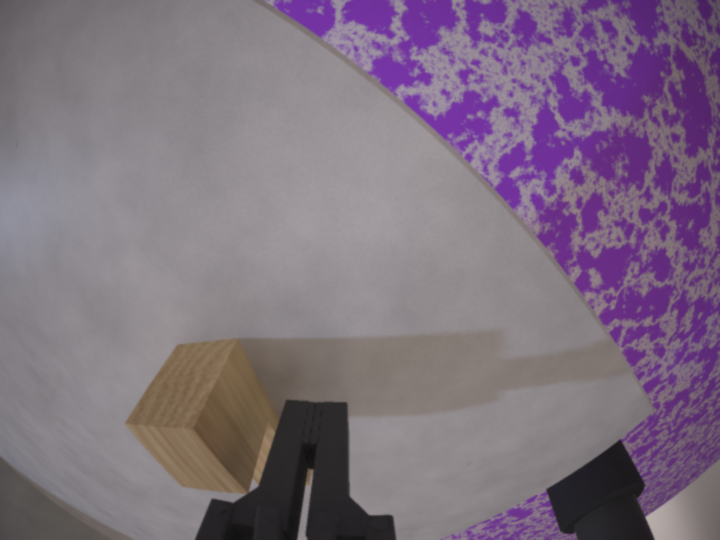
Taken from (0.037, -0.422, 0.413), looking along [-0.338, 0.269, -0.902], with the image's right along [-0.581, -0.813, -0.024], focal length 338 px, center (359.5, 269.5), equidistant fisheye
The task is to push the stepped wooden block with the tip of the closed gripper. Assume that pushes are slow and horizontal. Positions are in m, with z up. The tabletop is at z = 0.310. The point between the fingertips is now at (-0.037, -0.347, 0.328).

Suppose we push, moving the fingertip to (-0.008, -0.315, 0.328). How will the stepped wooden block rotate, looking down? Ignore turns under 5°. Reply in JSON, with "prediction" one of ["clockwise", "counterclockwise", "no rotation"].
{"prediction": "counterclockwise"}
